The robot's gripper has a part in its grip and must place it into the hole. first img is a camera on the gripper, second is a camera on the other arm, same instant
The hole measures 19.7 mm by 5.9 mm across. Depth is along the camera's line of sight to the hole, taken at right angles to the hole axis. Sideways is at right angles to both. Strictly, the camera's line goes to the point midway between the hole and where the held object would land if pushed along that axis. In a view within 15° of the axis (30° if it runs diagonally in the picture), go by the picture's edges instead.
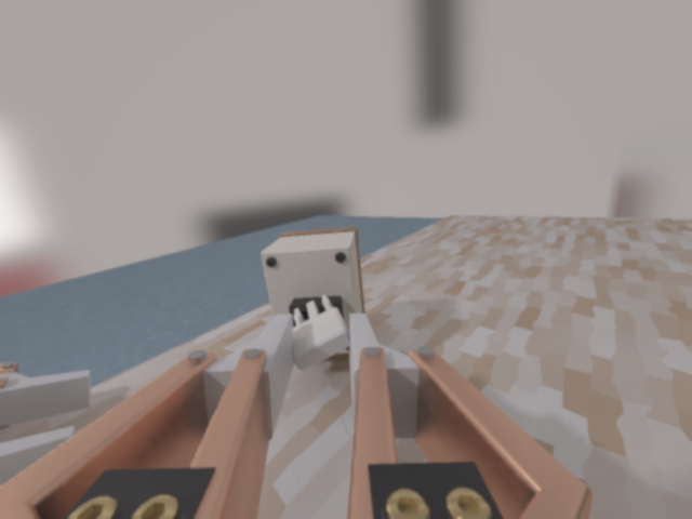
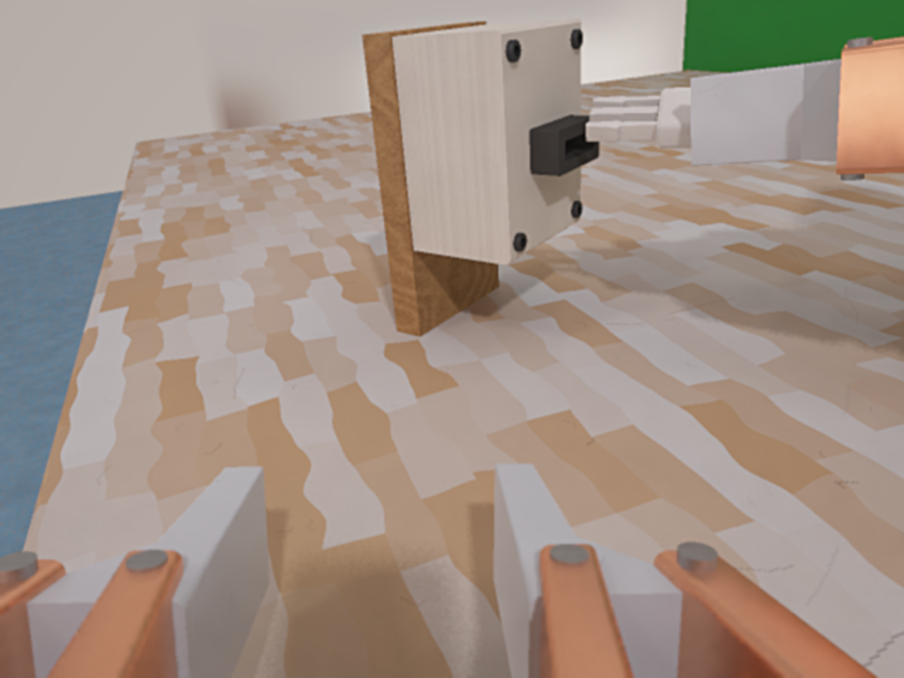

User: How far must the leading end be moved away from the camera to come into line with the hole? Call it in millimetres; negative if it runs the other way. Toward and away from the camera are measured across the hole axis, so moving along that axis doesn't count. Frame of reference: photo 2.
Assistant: +1.4

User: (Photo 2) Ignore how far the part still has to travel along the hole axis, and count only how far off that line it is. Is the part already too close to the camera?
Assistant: Yes

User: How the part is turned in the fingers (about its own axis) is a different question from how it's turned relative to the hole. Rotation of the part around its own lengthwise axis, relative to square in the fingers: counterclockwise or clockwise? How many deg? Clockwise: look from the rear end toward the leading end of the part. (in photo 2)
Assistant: counterclockwise, 24°

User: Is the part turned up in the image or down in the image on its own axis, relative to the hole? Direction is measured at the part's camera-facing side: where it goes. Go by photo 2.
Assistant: down

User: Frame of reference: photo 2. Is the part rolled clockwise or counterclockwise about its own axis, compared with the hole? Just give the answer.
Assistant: counterclockwise

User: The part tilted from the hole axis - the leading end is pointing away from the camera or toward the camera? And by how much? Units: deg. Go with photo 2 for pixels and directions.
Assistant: toward, 18°

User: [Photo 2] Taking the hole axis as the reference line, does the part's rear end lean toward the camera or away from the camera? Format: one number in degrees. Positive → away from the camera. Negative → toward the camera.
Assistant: +18
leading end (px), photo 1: (311, 305)
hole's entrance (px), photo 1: (315, 316)
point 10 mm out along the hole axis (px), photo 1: (311, 325)
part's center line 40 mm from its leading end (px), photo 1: (323, 350)
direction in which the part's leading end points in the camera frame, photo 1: [-0.21, -0.26, 0.94]
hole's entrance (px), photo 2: (580, 144)
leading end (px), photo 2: (590, 119)
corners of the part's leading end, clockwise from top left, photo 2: (594, 97), (594, 113), (586, 141), (586, 125)
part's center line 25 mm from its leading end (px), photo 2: (682, 117)
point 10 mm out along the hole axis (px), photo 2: (612, 146)
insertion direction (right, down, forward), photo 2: [-0.80, -0.19, 0.57]
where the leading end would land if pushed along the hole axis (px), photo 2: (580, 118)
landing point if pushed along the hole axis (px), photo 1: (313, 303)

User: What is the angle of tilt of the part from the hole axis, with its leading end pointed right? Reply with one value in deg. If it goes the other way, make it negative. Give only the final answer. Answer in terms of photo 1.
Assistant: -16

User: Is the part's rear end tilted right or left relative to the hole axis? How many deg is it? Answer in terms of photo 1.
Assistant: right, 16°
